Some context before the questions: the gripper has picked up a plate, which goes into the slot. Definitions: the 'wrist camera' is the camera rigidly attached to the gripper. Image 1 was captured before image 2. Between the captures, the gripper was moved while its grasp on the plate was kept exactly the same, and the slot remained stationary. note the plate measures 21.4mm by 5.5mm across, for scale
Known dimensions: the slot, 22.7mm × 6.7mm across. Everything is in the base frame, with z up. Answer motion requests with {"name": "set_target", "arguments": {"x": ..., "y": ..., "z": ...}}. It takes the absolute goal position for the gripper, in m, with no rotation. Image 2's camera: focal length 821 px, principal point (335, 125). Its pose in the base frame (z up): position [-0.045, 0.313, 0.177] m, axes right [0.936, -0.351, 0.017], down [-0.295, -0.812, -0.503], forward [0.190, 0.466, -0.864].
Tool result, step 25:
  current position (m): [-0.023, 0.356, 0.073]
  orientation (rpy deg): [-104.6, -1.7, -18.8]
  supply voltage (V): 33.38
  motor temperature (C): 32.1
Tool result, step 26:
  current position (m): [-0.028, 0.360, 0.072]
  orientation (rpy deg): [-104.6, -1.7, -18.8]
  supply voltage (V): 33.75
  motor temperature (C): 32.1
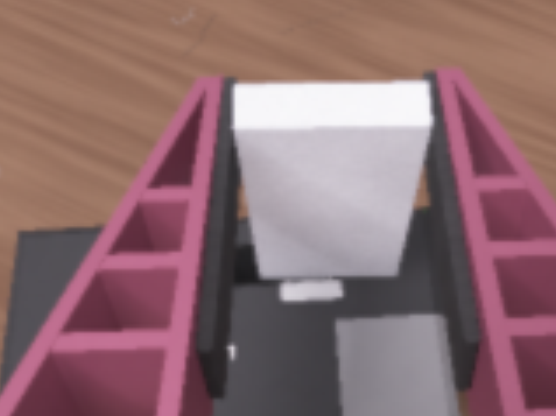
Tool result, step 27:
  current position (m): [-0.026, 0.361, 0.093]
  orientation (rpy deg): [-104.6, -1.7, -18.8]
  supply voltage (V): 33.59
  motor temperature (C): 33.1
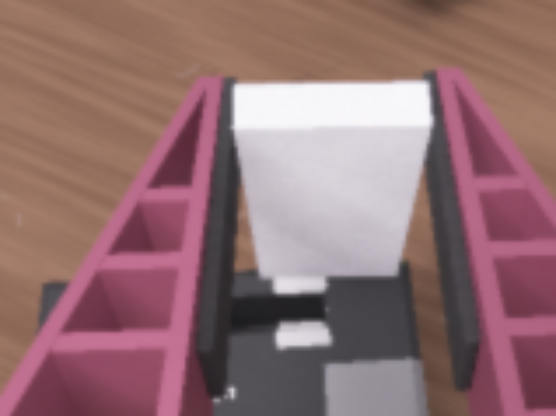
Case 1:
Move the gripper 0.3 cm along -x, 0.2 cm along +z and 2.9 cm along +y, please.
{"name": "set_target", "arguments": {"x": -0.029, "y": 0.390, "z": 0.095}}

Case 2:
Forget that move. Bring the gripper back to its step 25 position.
{"name": "set_target", "arguments": {"x": -0.023, "y": 0.356, "z": 0.073}}
